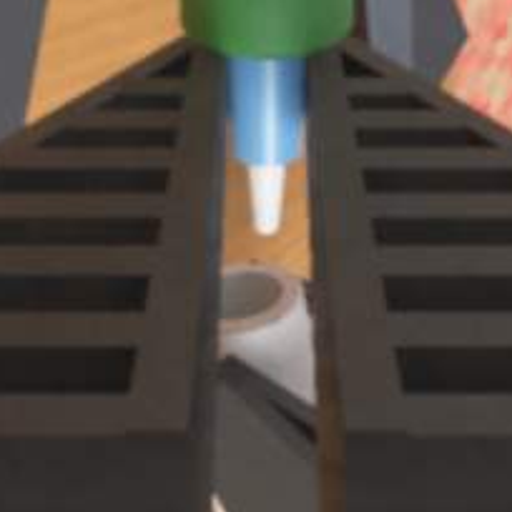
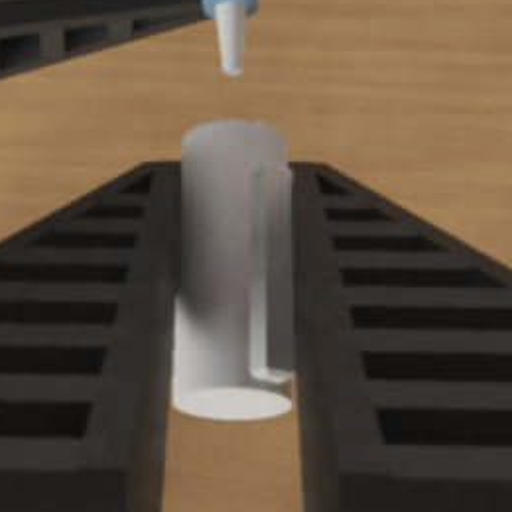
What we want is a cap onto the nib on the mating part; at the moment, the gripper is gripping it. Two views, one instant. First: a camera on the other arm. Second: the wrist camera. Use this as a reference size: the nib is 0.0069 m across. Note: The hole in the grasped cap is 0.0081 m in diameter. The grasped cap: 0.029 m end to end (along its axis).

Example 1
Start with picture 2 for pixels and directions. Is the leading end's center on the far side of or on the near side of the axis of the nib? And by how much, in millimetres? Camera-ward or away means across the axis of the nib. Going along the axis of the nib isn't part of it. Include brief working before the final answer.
Picture 2: leading end at (234, 142), nib at (232, 71)
Picture 1: leading end at (239, 295), nib at (266, 226)
Let g be the gap along the axis, d the offset away from picture 2's camera, and s the offset to the right in picture 2
s ≈ 0.0 mm
In picture 2 it looks 7.7 mm out along the axis: 0.92 g + 0.39 d = 7.7
In picture 1 it looks -2.4 mm across the axis (right is positive): -0.99 d + 0.14 s = -2.4
Solving: g = 7.3 mm, d = 2.4 mm
So: Far side, 2.4 mm
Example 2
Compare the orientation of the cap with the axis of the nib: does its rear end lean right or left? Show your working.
Leading end at (234, 142)
20 mm back along its center line: (232, 318)
If it were straight, that would be at (239, 325)
The difference has a component of 6.6 px left
At about 9.8 px/mm, that's 6.6 / 9.8 = 0.7 mm
Its rear end leans asin(0.7 / 20) = 2° that way, so its leading end points right
So: Left
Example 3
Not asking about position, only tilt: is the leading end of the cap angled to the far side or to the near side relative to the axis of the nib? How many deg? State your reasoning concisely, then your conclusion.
If it were straight, the cap would be seen about 71° from end-on
It's seen about 62° from end-on
Its rear end leans 71 - 62 = 9° to the near side, so its leading end points to the far side
So: Far side, 9°
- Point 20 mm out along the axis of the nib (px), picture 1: (265, 411)
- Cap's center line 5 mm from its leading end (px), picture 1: (247, 342)
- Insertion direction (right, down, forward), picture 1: [0.00, -0.93, -0.37]
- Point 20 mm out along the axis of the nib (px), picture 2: (237, 250)
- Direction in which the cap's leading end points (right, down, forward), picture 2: [0.03, -0.87, 0.48]
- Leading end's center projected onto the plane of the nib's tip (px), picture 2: (233, 80)
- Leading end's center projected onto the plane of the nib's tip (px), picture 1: (238, 224)
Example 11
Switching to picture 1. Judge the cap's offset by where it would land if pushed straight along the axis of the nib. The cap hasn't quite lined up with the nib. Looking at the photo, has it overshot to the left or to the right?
It has overshot to the left.
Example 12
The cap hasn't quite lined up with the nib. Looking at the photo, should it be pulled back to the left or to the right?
It should be pulled back to the right.
